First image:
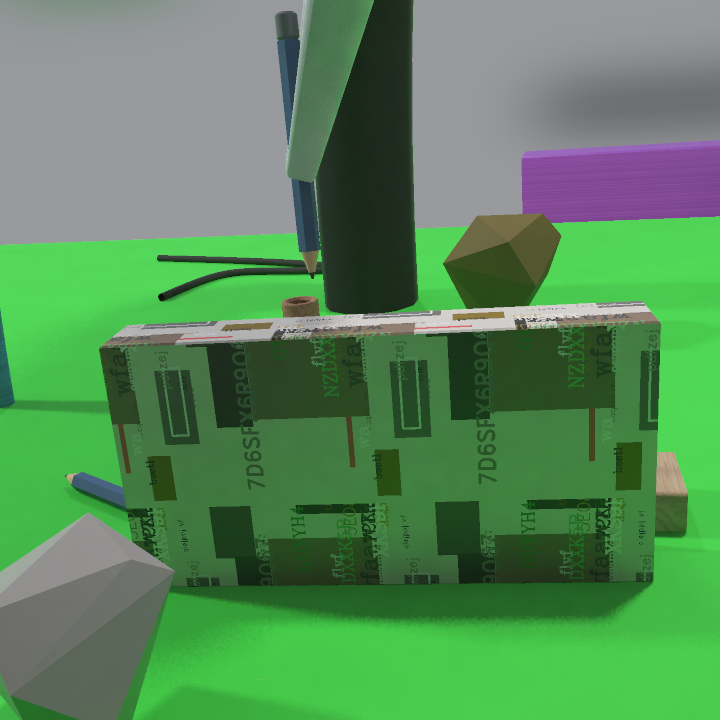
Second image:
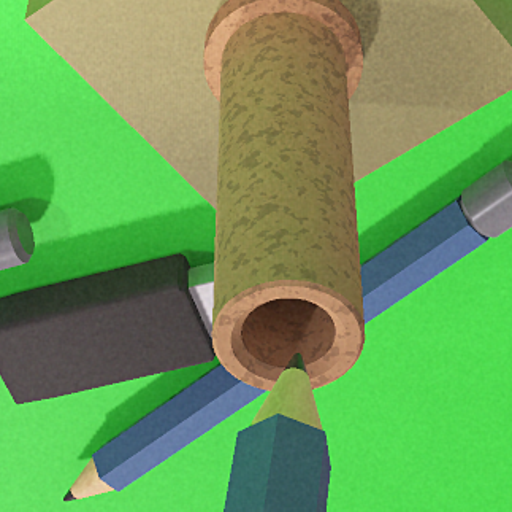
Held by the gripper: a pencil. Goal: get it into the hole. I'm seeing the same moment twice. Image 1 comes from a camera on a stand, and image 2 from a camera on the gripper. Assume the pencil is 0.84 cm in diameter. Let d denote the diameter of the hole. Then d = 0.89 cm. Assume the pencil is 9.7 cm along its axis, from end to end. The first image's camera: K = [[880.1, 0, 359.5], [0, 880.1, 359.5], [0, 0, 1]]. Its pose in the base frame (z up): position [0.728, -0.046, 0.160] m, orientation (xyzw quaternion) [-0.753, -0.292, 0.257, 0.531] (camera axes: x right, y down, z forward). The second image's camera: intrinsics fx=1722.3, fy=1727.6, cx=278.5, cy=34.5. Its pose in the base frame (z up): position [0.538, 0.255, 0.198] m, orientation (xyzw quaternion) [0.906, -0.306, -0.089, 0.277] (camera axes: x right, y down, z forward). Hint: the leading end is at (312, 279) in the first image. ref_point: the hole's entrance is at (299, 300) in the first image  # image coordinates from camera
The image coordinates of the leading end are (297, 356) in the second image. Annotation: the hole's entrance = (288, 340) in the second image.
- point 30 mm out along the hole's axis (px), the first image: (292, 222)
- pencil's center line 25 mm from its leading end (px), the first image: (305, 213)
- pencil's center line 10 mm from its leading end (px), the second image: (285, 442)
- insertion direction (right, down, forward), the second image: [-0.01, -0.56, 0.83]
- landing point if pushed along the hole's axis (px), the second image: (296, 294)
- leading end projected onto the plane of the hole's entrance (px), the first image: (314, 299)

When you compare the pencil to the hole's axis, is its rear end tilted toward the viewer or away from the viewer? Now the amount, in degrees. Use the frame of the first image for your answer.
away, 7°

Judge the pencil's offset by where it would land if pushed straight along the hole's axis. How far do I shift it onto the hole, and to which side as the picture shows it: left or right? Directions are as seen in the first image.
6 mm to the left

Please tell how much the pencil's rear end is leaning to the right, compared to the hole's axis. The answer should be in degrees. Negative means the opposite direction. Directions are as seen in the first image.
0
